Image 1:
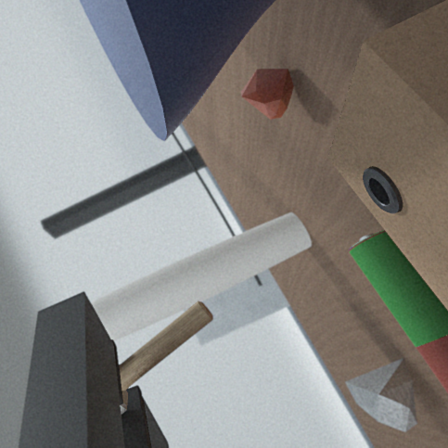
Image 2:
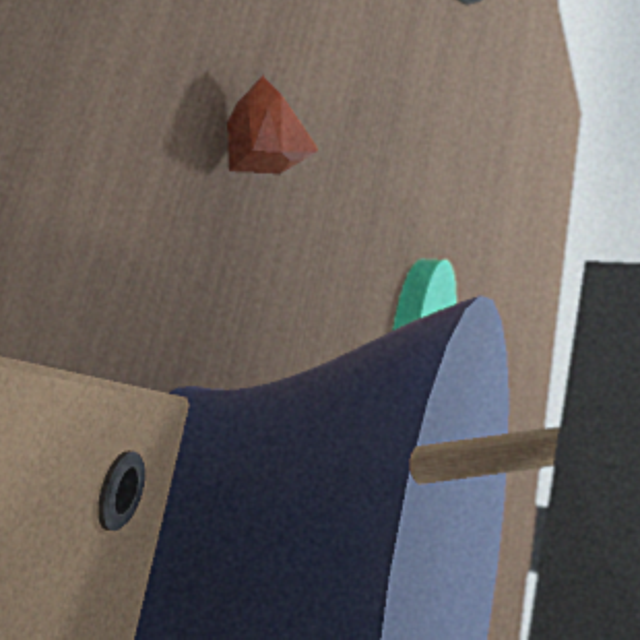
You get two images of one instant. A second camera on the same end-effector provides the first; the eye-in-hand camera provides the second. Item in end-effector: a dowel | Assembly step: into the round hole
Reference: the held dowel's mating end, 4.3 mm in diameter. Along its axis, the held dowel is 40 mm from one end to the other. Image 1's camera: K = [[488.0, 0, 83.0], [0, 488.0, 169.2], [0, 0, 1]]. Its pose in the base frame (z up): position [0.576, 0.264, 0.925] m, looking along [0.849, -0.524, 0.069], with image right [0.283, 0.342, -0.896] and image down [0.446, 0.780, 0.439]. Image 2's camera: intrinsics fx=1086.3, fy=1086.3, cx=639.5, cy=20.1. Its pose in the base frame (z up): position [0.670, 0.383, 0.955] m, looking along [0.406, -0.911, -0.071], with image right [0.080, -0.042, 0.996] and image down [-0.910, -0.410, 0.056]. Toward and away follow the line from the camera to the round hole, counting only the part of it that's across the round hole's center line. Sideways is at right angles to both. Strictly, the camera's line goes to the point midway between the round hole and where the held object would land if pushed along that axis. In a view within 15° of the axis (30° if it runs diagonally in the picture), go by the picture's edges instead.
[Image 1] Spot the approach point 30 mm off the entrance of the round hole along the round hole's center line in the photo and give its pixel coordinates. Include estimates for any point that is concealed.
(224, 263)
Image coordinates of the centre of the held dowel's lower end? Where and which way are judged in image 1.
(207, 308)
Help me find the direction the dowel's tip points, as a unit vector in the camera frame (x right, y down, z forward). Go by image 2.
[-0.97, 0.20, 0.17]
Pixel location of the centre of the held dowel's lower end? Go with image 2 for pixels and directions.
(415, 465)
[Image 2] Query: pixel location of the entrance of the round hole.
(127, 491)
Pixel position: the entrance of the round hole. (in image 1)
(378, 191)
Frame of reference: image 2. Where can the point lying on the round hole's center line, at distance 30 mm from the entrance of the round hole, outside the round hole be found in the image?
(366, 512)
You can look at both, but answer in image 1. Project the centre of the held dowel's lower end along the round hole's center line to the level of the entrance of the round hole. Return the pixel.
(388, 225)
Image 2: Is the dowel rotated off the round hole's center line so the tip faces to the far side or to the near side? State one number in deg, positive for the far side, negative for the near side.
12
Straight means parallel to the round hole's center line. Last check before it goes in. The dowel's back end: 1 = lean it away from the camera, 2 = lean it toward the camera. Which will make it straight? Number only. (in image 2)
1
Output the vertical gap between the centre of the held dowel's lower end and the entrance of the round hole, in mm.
36.3 mm
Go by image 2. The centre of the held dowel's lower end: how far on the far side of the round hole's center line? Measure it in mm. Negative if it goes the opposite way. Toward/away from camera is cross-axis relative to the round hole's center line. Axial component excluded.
-4.9
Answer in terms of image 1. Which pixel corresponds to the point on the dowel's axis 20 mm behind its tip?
(127, 373)
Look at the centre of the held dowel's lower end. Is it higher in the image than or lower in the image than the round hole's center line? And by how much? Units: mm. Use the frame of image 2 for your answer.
Higher, 5.6 mm
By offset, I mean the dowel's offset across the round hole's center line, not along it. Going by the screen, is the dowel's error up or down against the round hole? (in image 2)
The error is up on the screen.
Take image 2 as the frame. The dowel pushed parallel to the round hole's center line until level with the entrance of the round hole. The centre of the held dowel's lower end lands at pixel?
(121, 440)
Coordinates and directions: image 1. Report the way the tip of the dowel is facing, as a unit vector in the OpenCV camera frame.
[0.74, -0.66, -0.12]
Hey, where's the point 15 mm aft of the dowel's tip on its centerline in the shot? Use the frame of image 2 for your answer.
(535, 449)
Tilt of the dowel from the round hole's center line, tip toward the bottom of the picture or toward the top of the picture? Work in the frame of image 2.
Down
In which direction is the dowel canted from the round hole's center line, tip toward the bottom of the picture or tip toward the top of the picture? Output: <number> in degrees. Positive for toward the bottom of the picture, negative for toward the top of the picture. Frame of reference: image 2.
11
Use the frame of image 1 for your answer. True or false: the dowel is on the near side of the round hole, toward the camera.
False
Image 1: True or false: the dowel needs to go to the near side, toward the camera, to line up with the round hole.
True
